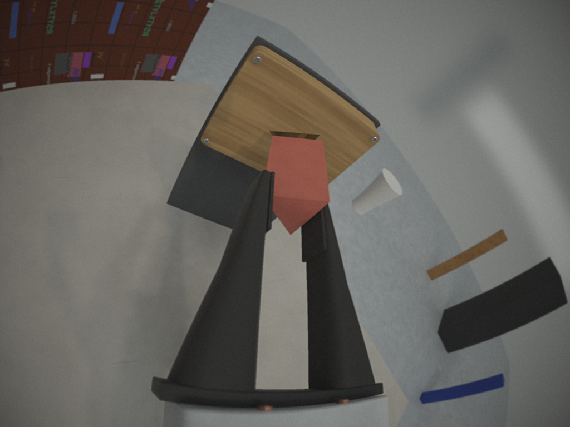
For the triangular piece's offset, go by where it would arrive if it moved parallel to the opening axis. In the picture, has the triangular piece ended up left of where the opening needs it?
No
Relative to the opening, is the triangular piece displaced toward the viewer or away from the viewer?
Toward the viewer
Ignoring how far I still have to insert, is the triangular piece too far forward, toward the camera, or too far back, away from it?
It's too far forward.
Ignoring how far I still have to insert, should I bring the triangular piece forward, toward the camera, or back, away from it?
I should bring it back.
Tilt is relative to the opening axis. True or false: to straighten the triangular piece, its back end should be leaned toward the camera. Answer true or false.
false
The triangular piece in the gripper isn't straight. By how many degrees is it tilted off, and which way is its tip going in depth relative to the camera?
5°, tip away from the camera
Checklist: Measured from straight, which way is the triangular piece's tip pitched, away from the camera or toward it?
The tip is pitched 5° away from the camera.
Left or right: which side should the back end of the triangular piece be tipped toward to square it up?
Right
